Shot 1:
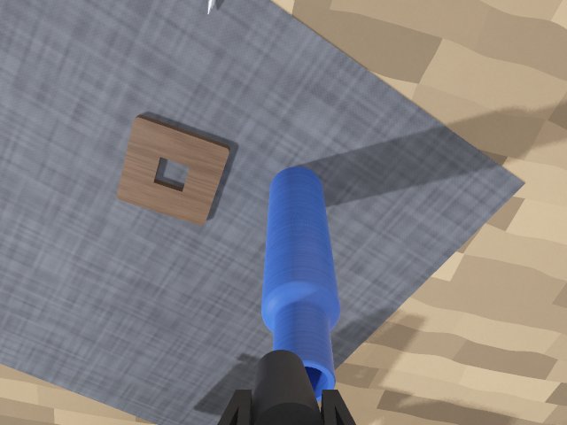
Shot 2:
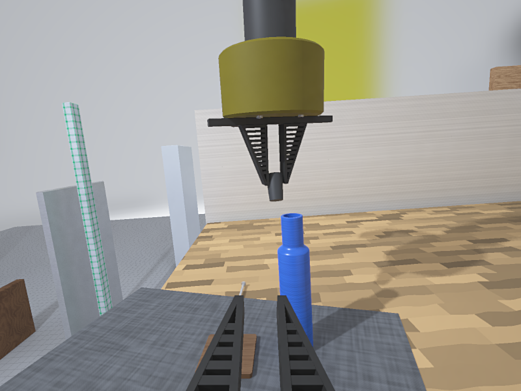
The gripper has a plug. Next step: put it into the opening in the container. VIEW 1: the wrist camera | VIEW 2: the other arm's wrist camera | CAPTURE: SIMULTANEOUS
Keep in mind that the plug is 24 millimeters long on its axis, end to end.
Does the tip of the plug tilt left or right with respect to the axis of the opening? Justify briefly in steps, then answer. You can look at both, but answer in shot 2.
Tip at (276, 200)
20 mm back along its center line: (274, 178)
If it were straight, that would be at (275, 177)
The difference has a component of 1.0 px left
At about 1.15 px/mm, that's 1.0 / 1.15 = 0.9 mm
Its back end leans asin(0.9 / 20) = 3° that way, so its tip points right
Answer: Right
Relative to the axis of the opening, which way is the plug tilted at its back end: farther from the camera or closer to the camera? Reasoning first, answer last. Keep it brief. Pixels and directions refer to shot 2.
If it were straight, the plug would be seen about 80° from end-on
It's seen about 99° from end-on
Its back end leans 99 - 80 = 19° farther from the camera, so its tip points closer to the camera
Answer: Farther
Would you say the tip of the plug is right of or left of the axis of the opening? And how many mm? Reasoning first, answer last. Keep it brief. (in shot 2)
Tip at (276, 200), opening at (291, 215)
Gap along the axis ≈ 10.8 mm
Pushed straight in, it lands at (277, 212)
Its miss has a component of 14.3 px left
Scale that way ≈ 1.18 px/mm
Offset = 14.3 / 1.18 = 12.1 mm
Answer: 12.1 mm left
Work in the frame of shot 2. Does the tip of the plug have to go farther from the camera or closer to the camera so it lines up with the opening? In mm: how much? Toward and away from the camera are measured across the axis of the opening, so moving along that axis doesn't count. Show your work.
Shot 2: tip at (276, 200), opening at (291, 215)
Shot 1: tip at (280, 372), opening at (303, 384)
Let g be the gap along the axis, d the offset away from shot 2's camera, and s the offset to the right in shot 2
s ≈ -12.1 mm
In shot 2 it looks 13.5 mm out along the axis: 0.97 g + 0.24 d + 0.01 s = 13.5
In shot 1 it looks -2.7 mm out along the axis: 0.77 g - 0.59 d + 0.26 s = -2.7
Solving: g = 10.8 mm, d = 13.3 mm
Answer: 13.3 mm closer
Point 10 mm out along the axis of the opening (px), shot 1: (305, 415)
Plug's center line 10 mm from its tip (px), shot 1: (283, 396)
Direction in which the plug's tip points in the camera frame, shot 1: [-0.08, -0.19, 0.98]
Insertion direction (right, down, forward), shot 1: [0.00, -0.50, 0.87]
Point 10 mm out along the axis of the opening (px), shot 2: (291, 203)
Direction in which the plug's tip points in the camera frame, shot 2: [0.08, 0.98, -0.18]
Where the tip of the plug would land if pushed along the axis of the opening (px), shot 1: (280, 340)
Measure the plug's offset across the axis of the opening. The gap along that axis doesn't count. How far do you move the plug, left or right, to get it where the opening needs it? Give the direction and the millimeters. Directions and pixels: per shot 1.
6.1 mm right
